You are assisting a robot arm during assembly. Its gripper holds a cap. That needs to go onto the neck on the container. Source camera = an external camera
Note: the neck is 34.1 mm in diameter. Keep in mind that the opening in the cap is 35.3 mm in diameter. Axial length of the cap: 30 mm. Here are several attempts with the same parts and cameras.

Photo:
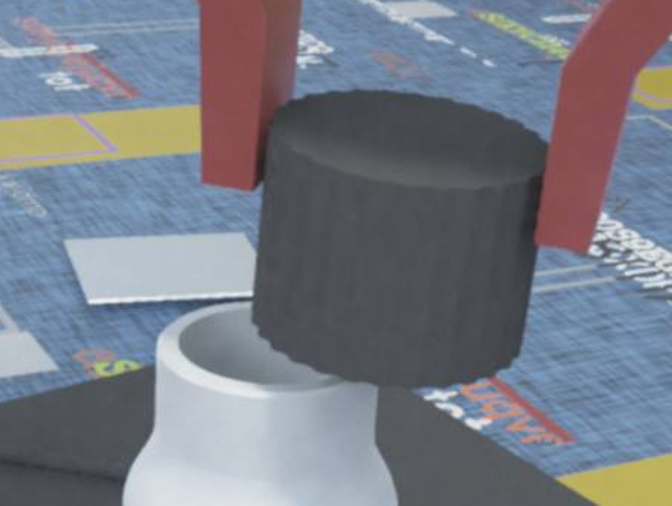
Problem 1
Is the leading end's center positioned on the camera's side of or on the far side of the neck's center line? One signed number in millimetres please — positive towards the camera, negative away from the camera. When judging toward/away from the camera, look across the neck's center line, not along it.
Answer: 5.3
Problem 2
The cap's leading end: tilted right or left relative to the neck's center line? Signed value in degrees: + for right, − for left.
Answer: -3

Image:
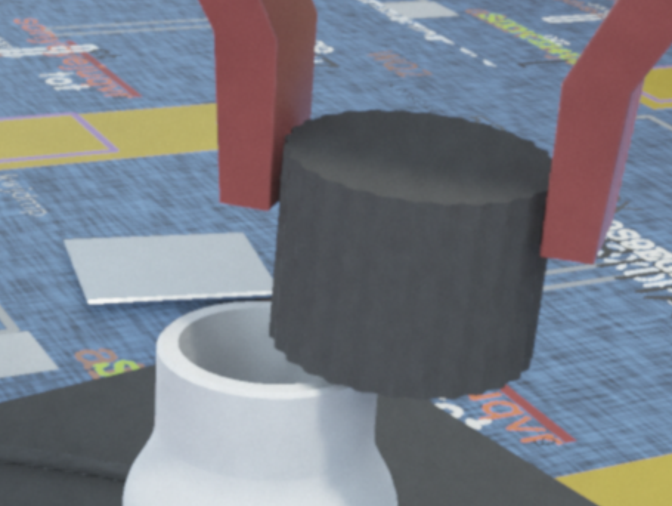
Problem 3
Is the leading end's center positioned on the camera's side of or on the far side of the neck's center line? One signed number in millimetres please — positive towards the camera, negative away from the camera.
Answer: -0.8
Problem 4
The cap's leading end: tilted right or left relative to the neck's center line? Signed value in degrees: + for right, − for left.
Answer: -2

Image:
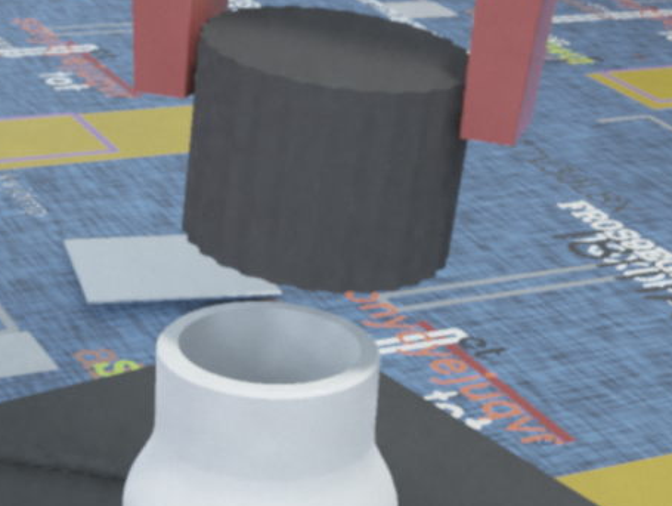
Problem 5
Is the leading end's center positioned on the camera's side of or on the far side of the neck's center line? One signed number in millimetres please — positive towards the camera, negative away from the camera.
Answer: -5.3
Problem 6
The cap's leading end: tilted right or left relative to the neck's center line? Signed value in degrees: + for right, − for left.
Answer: -4

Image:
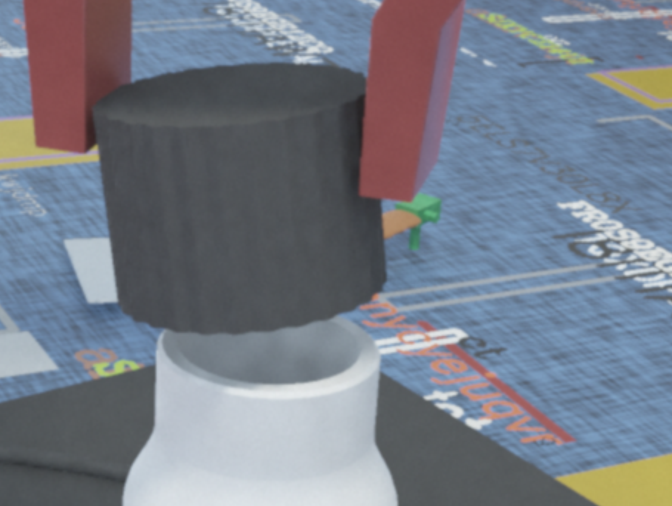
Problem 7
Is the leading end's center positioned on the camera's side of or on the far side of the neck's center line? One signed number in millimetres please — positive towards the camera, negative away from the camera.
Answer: -1.6
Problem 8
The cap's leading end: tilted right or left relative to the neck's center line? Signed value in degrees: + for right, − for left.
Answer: 8

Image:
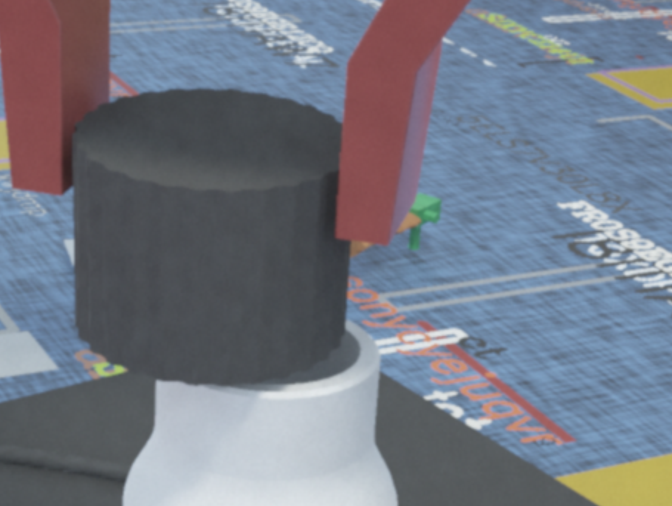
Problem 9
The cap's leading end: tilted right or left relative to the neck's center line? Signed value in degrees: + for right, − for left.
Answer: 0

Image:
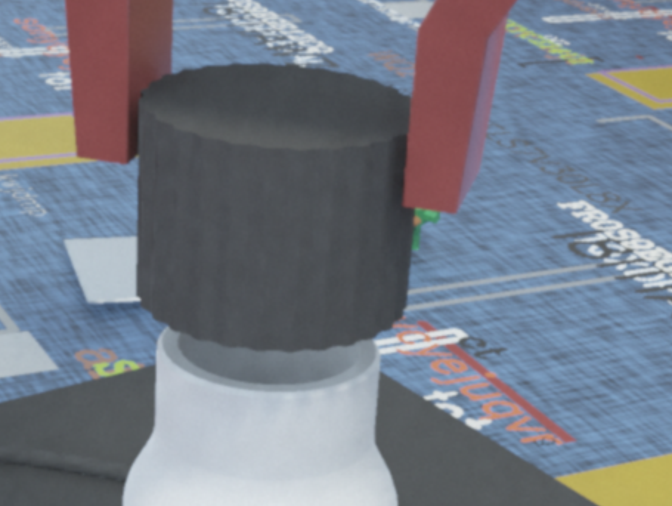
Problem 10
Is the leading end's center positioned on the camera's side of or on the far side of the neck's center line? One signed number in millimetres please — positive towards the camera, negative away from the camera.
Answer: 0.0
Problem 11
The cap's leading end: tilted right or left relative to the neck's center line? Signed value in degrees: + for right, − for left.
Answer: 0

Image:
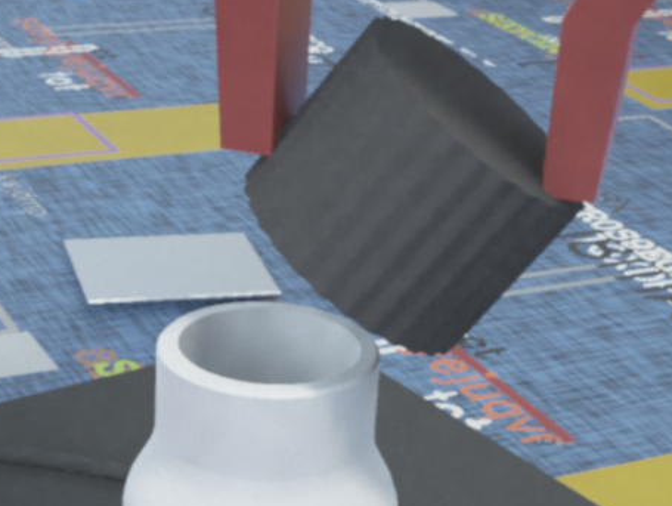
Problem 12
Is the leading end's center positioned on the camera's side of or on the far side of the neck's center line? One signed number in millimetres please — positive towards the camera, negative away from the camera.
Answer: -1.7
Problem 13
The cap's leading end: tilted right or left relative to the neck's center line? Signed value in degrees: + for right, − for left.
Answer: -35
